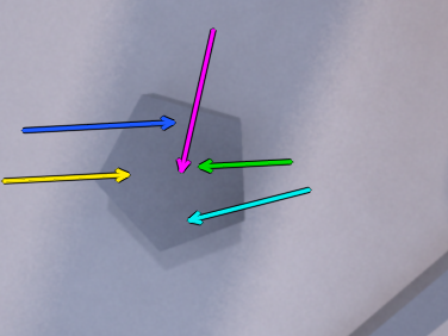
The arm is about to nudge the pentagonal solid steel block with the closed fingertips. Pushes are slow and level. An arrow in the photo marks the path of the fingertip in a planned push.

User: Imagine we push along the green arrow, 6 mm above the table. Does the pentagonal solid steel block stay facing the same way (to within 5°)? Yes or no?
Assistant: Yes

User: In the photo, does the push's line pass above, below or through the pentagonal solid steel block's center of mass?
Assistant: Through it

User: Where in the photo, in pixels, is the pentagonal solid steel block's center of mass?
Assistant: (180, 170)

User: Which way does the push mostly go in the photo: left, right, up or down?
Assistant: left

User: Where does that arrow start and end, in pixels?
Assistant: From (290, 161) to (200, 166)
